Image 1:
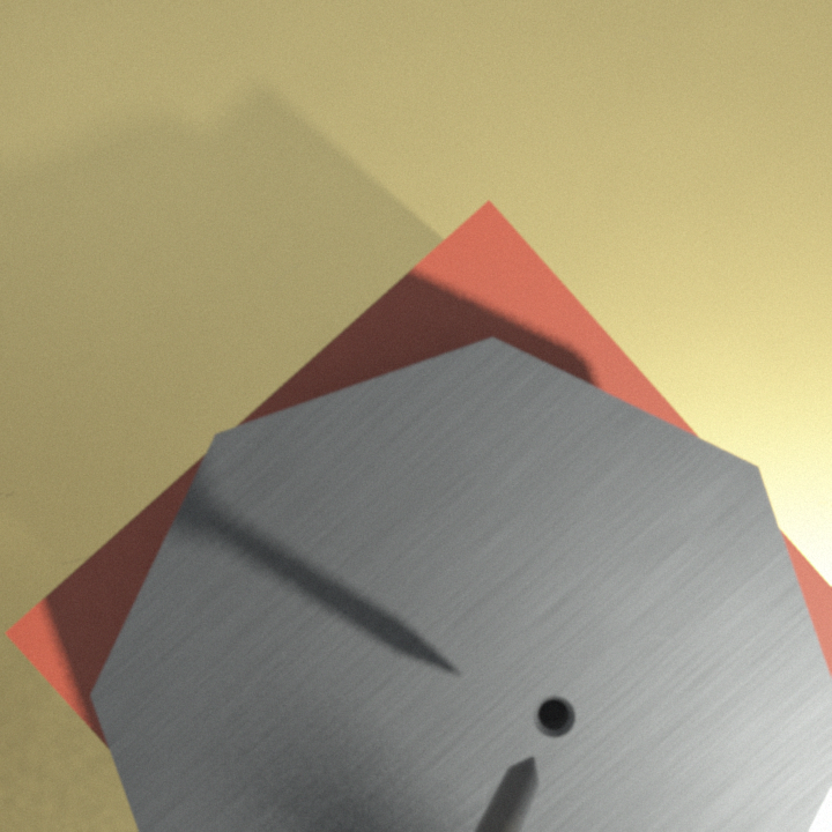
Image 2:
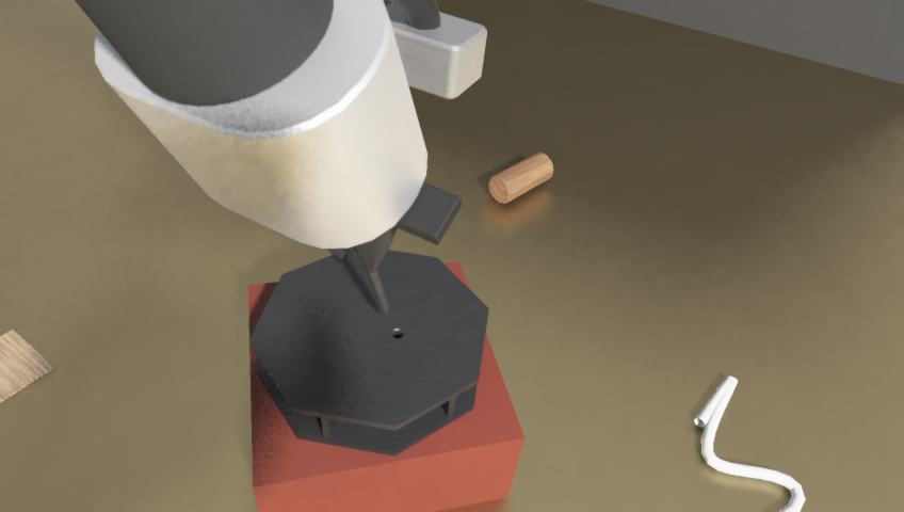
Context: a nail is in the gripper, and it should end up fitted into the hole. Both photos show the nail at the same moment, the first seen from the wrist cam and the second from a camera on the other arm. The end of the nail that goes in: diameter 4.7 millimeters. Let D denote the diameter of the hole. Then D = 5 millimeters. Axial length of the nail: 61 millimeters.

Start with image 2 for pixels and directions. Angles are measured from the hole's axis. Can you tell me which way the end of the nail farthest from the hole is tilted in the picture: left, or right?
Left
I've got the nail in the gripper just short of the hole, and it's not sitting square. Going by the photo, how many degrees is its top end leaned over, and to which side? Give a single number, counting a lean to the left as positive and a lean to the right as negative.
17°
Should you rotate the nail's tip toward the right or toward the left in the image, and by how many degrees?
Toward the left, 17°
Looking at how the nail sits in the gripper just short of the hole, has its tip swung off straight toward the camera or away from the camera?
Its tip has swung 13° toward the camera.
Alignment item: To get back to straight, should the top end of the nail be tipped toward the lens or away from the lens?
The top end should be tipped 13° toward the lens.
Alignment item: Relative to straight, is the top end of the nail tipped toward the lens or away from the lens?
The top end is tipped 13° away from the lens.
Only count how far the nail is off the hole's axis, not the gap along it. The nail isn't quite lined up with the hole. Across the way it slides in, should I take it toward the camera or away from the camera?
toward
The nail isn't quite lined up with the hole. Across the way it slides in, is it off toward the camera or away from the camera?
away
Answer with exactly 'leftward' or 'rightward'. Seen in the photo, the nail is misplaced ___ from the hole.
leftward
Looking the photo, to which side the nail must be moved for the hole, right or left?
Right
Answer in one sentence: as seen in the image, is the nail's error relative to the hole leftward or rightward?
Its error is leftward.
